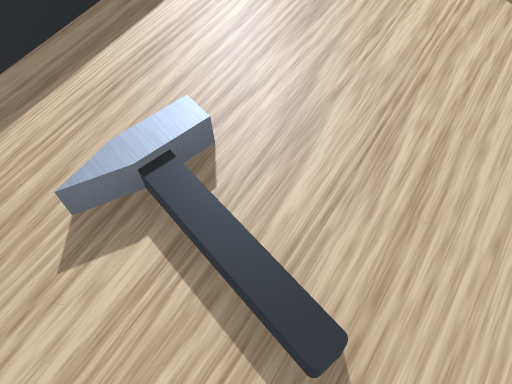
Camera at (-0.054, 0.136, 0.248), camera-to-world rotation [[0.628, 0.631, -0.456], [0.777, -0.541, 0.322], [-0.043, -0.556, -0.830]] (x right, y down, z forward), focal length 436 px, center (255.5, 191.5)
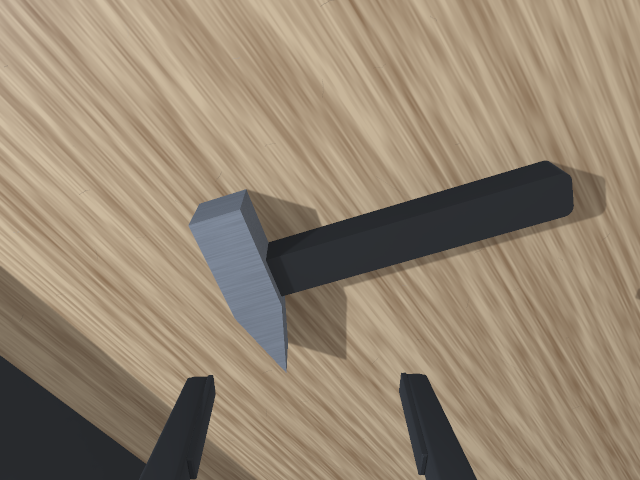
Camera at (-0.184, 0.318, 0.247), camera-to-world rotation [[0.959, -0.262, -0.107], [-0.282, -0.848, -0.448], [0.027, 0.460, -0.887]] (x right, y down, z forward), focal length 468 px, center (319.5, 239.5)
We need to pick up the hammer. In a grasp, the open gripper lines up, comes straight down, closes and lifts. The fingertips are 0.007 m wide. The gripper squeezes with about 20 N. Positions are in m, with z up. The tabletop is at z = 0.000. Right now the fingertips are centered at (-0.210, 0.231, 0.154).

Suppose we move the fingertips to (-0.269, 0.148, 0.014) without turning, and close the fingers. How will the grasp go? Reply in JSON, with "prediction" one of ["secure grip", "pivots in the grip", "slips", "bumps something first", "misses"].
{"prediction": "pivots in the grip"}

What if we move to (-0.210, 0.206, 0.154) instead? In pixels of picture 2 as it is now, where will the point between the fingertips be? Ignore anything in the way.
(333, 444)

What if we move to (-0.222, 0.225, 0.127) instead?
(277, 342)

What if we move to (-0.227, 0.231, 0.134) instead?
(255, 347)

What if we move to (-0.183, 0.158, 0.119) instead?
(428, 433)

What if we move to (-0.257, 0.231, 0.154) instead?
(144, 422)

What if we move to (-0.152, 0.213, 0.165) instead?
(551, 412)

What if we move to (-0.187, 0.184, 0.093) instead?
(394, 344)

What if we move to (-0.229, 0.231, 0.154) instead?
(242, 398)
